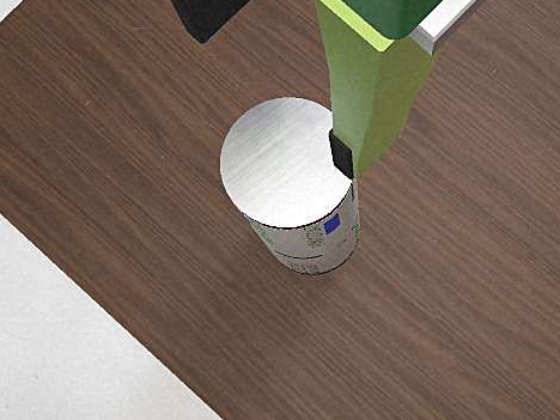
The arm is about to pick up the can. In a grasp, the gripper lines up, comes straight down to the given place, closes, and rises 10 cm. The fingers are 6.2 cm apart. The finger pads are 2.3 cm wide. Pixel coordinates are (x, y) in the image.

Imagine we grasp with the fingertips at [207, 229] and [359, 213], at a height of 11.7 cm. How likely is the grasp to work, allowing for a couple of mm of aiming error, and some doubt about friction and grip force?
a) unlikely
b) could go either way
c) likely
b
